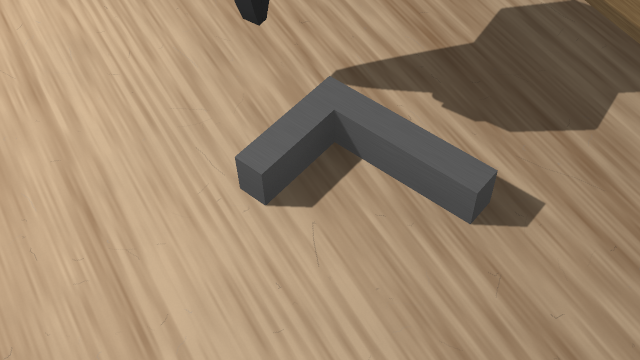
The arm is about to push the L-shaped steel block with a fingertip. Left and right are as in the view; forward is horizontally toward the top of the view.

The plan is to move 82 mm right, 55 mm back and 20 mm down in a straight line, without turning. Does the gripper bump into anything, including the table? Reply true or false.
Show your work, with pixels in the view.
Path of the gripper's tip: (254, 20) to (386, 102)
Height above the table: 55 mm to 35 mm
Nothing is in the way.
Answer: false
